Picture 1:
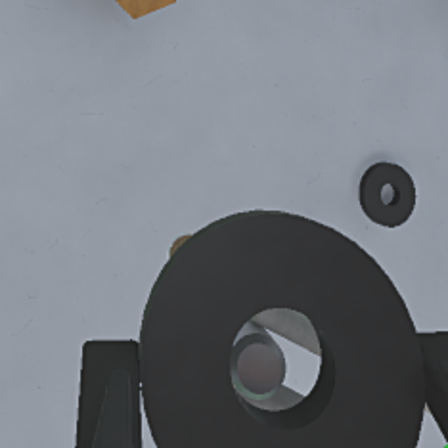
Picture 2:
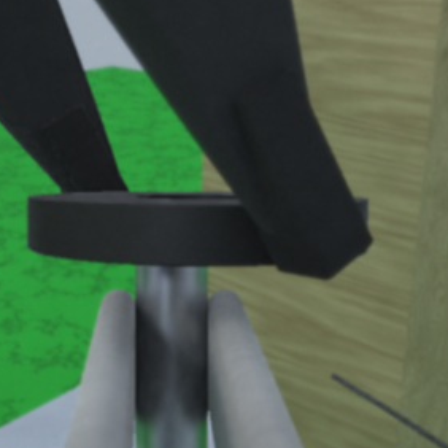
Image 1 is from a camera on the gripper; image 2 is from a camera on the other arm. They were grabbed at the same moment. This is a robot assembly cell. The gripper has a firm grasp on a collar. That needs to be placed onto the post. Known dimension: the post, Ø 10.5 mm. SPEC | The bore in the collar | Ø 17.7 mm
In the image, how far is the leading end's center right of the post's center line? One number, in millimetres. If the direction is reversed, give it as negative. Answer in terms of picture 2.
+3.5
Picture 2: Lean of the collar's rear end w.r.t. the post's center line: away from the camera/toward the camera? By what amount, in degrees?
0 degrees
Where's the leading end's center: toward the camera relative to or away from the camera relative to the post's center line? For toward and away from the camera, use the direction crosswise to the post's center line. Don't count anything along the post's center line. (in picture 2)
Toward
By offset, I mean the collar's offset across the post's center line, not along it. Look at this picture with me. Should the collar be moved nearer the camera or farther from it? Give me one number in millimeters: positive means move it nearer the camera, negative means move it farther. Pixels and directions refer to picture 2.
-0.7 mm
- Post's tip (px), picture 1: (258, 368)
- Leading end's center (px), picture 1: (271, 352)
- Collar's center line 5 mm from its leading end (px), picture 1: (279, 362)
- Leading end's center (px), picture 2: (195, 247)
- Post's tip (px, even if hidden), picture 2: (171, 251)
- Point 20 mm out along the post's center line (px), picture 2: (171, 112)
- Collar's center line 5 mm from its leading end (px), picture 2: (196, 212)
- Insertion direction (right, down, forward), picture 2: [0.00, 1.00, 0.03]
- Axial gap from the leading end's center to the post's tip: 0.7 mm
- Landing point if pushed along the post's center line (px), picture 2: (195, 252)
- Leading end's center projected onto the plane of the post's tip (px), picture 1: (270, 351)
